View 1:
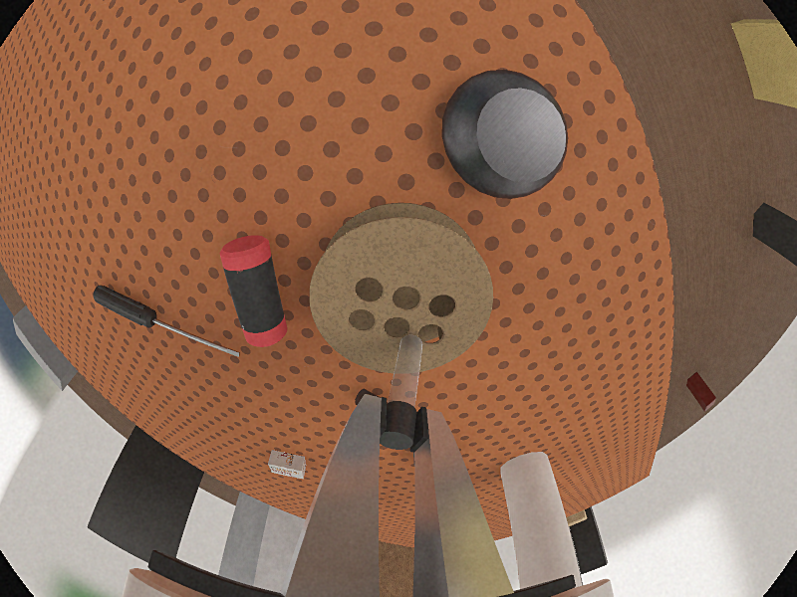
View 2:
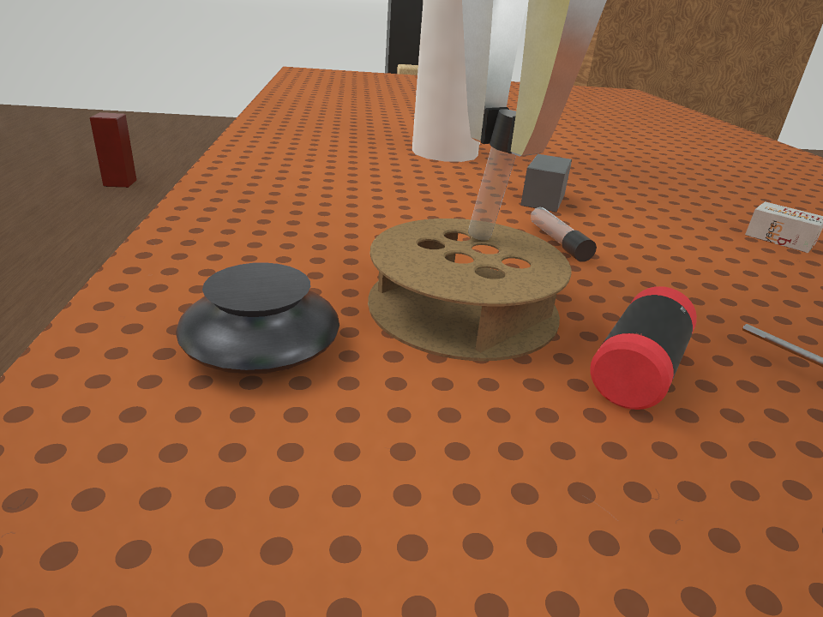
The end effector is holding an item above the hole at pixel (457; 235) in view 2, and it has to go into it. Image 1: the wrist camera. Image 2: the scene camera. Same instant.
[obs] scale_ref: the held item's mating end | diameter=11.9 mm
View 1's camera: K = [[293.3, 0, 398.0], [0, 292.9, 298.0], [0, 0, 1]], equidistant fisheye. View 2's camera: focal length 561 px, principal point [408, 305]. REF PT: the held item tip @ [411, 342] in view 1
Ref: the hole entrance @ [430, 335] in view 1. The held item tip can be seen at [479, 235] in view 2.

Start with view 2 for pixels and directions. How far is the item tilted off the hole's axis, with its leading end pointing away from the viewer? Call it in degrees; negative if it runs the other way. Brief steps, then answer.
If it were straight, the item would be seen about 69° from end-on
It's seen about 66° from end-on
Its tail end leans 69 - 66 = 3° toward the viewer, so its leading end points away from the viewer
=> 3

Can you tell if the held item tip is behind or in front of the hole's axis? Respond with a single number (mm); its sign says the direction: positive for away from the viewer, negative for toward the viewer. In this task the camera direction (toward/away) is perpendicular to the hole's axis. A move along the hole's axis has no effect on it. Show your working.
View 2: leading end at [479, 235], hole at [457, 235]
View 1: leading end at [411, 342], hole at [430, 335]
Let g be the gap along the axis, d the offset away from view 2's camera, and s the offset to the right in view 2
s ≈ 10.6 mm
In view 2 it looks 1.2 mm out along the axis: 0.93 g + 0.37 d - 0.01 s = 1.2
In view 1 it looks 2.4 mm out along the axis: 0.64 g + 0.74 d + 0.2 s = 2.4
Solving: g = 1.9 mm, d = -1.3 mm
=> -1.3

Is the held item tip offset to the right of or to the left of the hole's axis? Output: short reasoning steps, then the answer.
Leading end at [479, 235], hole at [457, 235]
Gap along the axis ≈ 1.8 mm
Pushed straight in, it lands at [478, 238]
Its miss has a component of 21.3 px to the right
Scale that way ≈ 2.01 px/mm
Offset = 21.3 / 2.01 = 10.6 mm
=> Right

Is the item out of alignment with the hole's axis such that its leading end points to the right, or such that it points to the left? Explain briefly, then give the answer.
Leading end at [479, 235]
50 mm back along its center line: [508, 136]
If it were straight, that would be at [493, 132]
The difference has a component of 14.6 px to the right
At about 2.23 px/mm, that's 14.6 / 2.23 = 6.5 mm
Its tail end leans asin(6.5 / 50) = 7° that way, so its leading end points to the left
=> Left
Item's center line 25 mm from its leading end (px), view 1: [405, 377]
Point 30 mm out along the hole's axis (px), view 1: [436, 376]
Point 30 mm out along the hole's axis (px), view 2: [464, 176]
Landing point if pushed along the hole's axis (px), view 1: [411, 340]

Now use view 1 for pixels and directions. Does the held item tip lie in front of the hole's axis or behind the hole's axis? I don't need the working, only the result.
Behind

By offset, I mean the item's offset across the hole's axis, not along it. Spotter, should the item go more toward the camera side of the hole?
Yes

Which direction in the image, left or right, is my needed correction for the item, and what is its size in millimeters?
Right, 10.4 mm

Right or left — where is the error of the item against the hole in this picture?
Left
